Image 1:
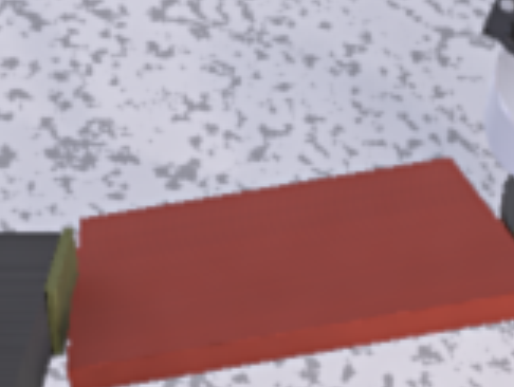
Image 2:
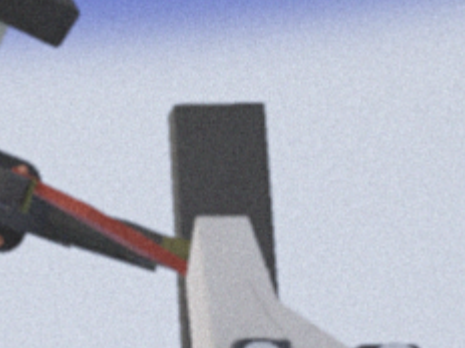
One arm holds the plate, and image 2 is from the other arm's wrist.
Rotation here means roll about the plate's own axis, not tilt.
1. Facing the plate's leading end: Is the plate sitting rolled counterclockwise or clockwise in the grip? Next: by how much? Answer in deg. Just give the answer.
clockwise, 8 degrees
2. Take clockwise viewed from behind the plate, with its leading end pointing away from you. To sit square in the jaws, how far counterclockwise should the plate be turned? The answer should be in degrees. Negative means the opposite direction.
-8
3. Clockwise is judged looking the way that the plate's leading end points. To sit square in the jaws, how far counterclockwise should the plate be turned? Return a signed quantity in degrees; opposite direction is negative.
-8
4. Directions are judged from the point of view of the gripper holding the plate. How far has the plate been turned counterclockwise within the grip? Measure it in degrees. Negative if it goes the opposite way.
8
